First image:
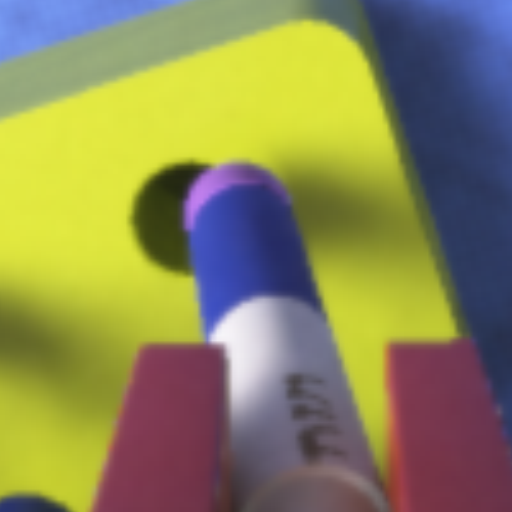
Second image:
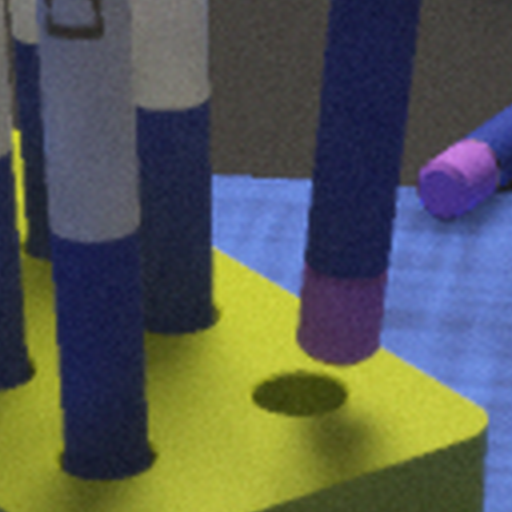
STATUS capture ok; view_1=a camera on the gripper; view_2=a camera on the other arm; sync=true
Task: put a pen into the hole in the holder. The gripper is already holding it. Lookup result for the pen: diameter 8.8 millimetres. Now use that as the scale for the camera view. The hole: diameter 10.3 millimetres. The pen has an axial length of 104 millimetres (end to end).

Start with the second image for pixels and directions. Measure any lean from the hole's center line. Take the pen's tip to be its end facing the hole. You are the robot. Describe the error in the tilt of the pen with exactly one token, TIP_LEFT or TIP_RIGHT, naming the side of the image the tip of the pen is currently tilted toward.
TIP_LEFT

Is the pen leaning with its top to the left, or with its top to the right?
Top to the right

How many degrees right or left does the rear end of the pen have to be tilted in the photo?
5° left.

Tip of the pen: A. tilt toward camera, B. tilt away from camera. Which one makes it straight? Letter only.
A

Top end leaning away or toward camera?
toward

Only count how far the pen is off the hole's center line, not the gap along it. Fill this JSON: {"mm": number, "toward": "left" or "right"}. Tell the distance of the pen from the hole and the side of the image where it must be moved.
{"mm": 4, "toward": "left"}

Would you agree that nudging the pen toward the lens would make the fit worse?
Yes

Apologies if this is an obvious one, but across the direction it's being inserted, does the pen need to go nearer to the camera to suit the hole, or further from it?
further
